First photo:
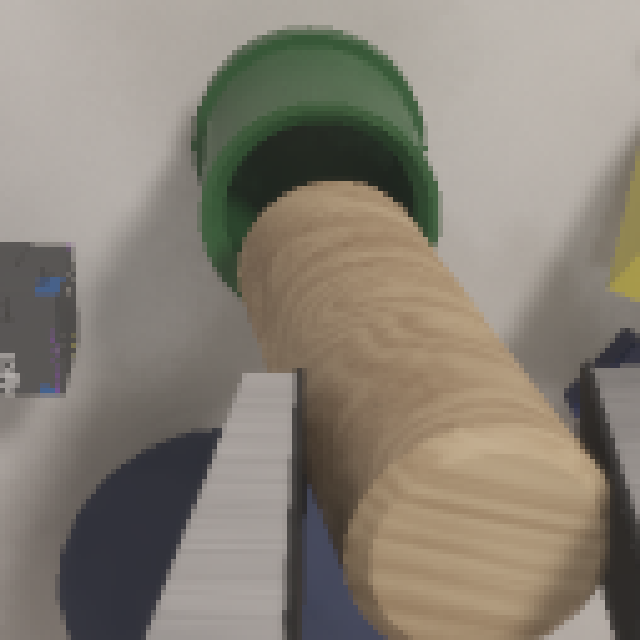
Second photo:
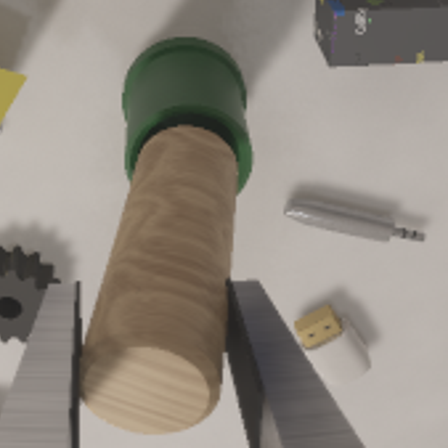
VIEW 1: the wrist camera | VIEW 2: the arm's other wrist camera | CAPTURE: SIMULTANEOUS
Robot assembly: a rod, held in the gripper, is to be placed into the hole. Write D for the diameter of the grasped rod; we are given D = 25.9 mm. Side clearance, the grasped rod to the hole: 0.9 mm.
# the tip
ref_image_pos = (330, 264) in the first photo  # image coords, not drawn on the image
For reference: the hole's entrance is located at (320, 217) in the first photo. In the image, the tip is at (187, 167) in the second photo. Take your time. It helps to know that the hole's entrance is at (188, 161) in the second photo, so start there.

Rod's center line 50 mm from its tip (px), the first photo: (404, 404)
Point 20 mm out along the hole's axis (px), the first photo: (328, 261)
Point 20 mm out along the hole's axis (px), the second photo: (191, 198)
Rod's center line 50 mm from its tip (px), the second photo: (168, 276)
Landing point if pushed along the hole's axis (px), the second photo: (186, 149)
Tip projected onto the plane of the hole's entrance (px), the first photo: (326, 242)
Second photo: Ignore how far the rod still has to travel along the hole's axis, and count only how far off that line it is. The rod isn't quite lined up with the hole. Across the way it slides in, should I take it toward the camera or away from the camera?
away
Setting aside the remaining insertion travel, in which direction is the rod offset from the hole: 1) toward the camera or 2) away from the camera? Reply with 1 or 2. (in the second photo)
1
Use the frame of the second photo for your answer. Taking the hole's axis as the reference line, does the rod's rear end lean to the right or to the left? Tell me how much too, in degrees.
Left, 6°
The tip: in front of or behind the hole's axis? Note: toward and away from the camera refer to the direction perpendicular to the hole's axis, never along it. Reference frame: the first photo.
Behind
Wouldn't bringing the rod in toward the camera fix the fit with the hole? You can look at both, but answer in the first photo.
Yes
